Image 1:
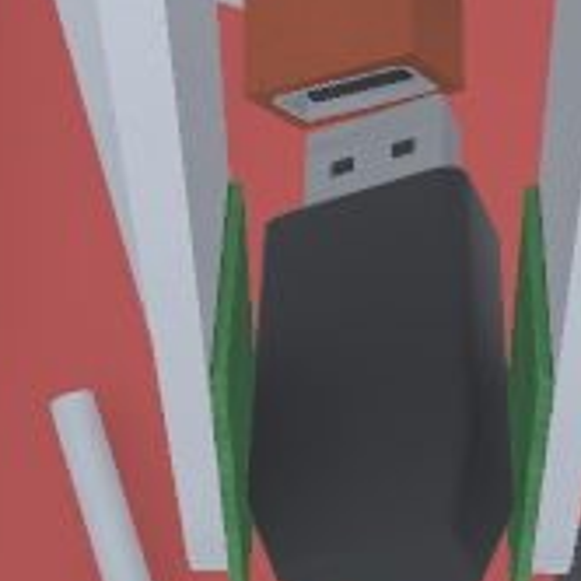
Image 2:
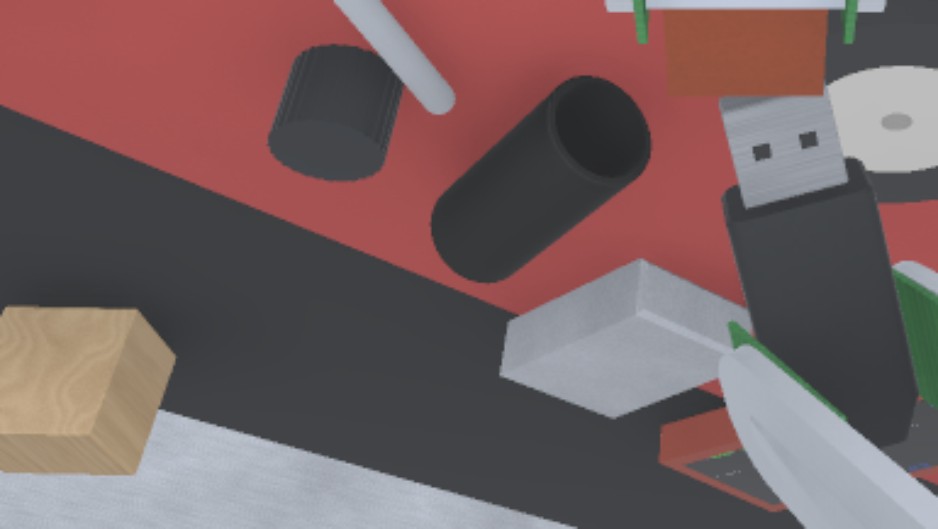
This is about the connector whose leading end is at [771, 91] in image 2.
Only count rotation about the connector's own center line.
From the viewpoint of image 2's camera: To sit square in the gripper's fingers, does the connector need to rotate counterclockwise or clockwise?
counterclockwise

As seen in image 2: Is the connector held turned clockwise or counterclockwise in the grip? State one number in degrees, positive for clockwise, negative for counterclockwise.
23

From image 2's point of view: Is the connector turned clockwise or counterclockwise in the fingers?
clockwise
